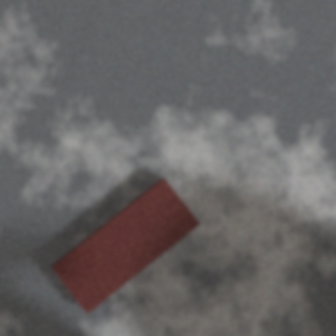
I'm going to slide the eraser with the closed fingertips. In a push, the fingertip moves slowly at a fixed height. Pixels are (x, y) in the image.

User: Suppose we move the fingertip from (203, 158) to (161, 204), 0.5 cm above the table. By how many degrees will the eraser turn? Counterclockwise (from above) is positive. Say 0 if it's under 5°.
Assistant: 0
